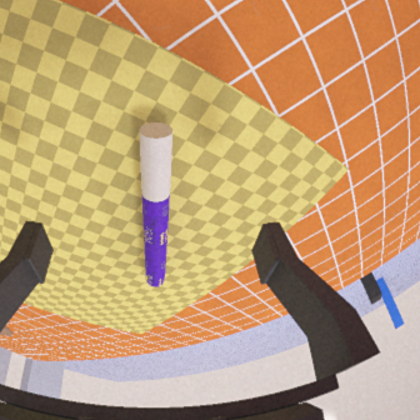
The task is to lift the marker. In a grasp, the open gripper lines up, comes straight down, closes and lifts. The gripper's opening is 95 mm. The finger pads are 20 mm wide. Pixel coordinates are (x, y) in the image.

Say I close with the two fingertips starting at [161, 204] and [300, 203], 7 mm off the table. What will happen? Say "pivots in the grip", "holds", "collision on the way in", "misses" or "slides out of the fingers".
collision on the way in
